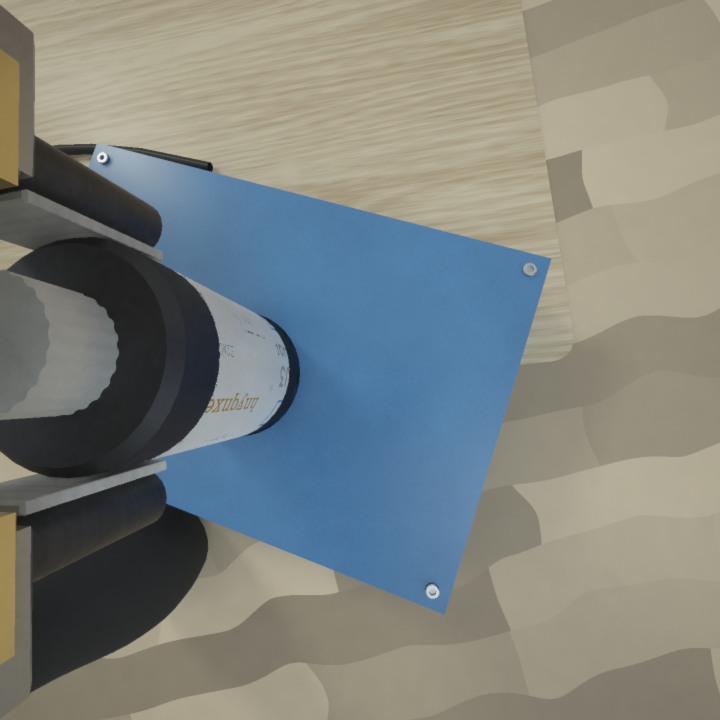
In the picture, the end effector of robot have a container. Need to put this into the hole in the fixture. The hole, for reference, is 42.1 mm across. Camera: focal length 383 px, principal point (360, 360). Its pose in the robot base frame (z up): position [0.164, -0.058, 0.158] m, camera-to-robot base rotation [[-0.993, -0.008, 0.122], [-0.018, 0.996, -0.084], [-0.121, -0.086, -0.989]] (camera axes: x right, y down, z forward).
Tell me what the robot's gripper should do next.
It's lined up and straight, so guide it straight in.
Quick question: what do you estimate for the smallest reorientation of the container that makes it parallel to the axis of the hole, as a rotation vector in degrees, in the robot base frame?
[0, 0, 0]
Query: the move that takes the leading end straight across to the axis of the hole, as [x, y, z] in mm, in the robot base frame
[0.0, -0.1, 0.0]
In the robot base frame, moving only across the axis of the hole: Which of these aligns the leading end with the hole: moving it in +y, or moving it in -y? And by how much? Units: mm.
0.1 mm -y
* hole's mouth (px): (239, 373)
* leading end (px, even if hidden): (239, 373)
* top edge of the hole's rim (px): (248, 312)
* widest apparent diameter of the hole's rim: 125 px
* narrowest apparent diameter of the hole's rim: 117 px
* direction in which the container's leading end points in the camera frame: [0.12, 0.09, 0.99]
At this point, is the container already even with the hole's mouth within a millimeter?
yes
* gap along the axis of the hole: 0.2 mm
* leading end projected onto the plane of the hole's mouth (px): (239, 373)
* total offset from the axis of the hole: 0.1 mm
